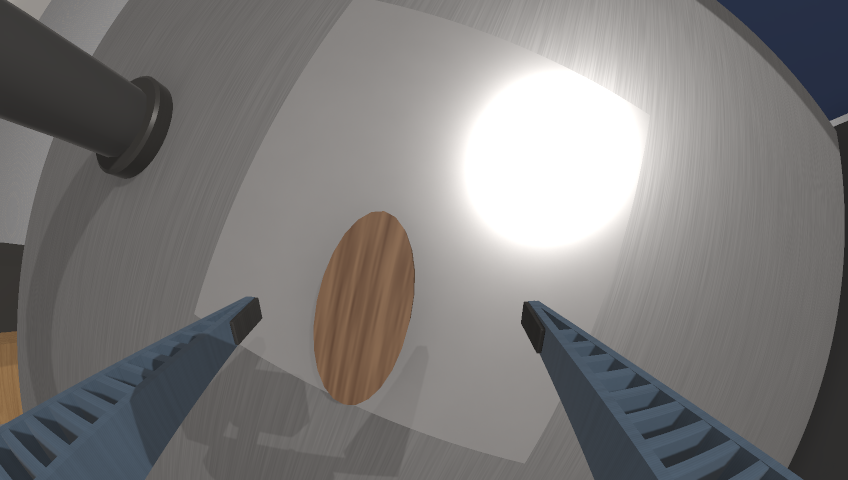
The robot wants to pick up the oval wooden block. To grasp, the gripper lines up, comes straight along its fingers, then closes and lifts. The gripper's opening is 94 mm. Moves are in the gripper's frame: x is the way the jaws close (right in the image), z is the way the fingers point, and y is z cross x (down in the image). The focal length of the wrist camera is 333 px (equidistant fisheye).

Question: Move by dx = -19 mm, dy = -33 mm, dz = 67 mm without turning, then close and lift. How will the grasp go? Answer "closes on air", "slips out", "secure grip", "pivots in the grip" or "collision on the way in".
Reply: closes on air
